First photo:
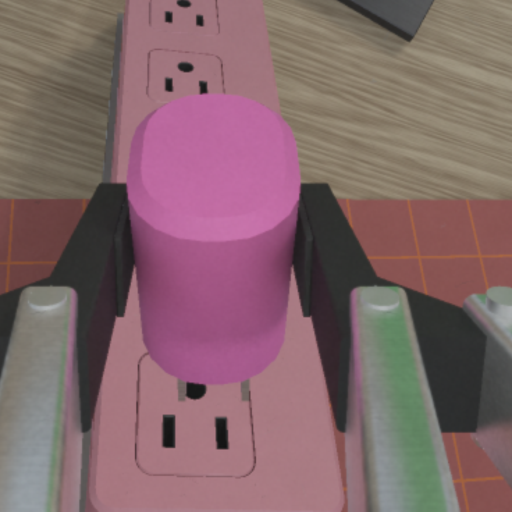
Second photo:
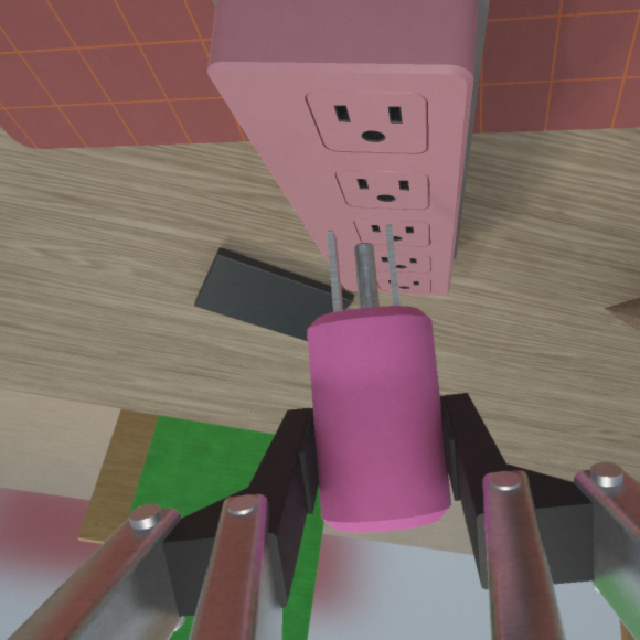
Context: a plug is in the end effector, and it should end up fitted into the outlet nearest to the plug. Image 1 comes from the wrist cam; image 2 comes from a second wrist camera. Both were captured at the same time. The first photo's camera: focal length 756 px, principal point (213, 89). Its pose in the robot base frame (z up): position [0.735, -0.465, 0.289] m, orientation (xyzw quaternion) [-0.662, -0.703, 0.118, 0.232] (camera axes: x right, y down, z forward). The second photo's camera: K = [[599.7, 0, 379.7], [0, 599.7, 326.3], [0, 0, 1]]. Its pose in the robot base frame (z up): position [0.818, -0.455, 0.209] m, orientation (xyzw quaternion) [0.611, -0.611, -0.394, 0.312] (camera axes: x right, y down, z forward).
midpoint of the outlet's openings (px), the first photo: (194, 410)
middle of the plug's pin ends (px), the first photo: (213, 365)
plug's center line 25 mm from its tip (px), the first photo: (213, 293)
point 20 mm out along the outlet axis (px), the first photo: (208, 368)
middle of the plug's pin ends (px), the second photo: (361, 237)
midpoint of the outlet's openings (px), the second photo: (371, 125)
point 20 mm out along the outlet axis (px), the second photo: (364, 202)
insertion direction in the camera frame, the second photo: [0.07, -0.98, 0.16]
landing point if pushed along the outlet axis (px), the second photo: (371, 114)
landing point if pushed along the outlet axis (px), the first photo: (192, 431)
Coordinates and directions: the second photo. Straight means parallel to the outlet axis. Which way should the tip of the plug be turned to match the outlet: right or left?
Right
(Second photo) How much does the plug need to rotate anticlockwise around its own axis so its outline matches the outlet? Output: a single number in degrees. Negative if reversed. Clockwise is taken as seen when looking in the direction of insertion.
3
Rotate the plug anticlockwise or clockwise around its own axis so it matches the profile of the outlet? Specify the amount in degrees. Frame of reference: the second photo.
3° anticlockwise
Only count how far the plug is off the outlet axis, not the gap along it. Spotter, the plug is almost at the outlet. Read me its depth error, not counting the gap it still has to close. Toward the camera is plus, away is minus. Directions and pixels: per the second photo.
+5.2 mm
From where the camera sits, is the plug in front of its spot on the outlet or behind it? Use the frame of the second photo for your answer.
in front
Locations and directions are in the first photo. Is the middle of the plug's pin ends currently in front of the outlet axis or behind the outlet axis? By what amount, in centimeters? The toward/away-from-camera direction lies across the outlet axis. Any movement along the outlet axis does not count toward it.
0.51 cm in front
